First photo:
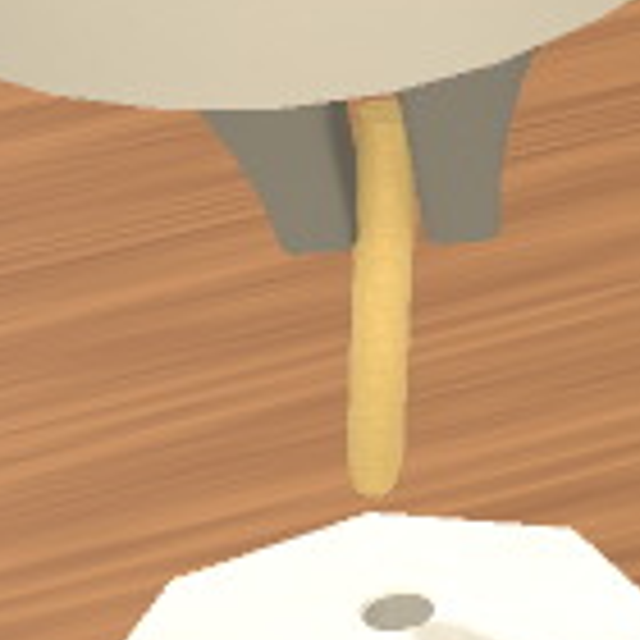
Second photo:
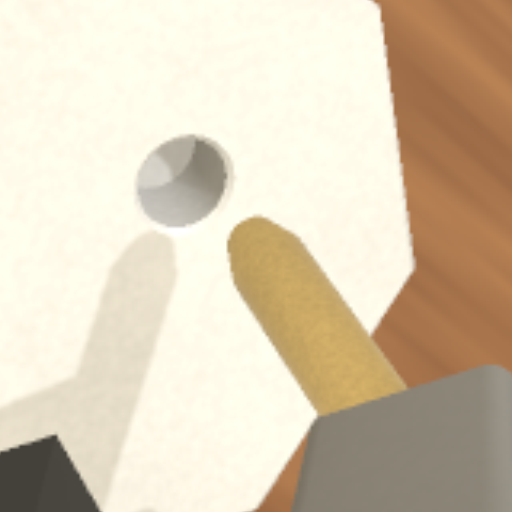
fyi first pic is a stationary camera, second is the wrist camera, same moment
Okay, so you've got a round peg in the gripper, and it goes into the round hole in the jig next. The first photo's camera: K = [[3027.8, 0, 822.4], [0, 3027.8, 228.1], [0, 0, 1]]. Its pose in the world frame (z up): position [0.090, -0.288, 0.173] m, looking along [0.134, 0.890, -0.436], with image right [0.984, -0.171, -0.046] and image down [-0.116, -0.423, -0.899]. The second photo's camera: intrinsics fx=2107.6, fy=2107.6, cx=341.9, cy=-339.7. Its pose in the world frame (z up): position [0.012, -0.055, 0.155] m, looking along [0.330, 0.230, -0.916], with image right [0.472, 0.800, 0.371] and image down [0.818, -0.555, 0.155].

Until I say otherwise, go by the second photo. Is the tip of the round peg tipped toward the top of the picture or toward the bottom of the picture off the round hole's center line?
up

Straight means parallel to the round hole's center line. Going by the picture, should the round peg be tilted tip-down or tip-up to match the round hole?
tip-down

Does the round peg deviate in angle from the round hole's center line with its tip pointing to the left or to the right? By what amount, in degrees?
left, 2 degrees

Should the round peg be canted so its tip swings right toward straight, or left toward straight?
Right

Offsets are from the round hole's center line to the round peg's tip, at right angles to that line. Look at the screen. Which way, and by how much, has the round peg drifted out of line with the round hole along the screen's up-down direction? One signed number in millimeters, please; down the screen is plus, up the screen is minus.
-1.3 mm

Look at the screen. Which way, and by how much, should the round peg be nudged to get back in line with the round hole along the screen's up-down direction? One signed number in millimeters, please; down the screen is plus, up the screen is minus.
+1.3 mm
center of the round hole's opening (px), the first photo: (398, 608)
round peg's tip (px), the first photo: (373, 486)
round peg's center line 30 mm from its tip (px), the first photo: (385, 187)
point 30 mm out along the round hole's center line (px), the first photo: (361, 317)
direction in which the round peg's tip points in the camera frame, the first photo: [-0.10, 0.89, 0.45]
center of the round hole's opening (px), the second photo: (184, 185)
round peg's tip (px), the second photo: (251, 239)
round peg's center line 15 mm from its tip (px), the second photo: (346, 377)
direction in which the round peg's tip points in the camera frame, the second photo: [-0.40, -0.29, 0.87]
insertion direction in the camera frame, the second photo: [-0.37, -0.15, 0.92]
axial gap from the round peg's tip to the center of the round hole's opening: 12.4 mm
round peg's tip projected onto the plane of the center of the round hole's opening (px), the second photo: (192, 166)
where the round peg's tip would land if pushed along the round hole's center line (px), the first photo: (389, 603)
